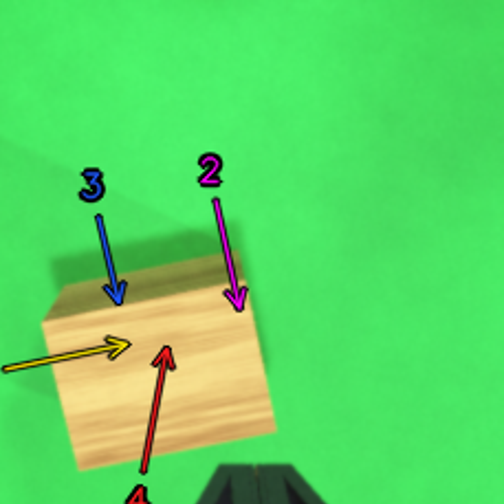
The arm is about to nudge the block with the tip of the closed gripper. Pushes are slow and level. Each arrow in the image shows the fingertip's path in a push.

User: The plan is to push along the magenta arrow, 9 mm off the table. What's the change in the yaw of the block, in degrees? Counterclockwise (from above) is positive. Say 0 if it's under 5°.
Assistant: -25

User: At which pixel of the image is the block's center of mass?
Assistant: (163, 353)

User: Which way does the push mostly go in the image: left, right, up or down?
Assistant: down

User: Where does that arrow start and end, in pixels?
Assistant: From (215, 200) to (239, 307)
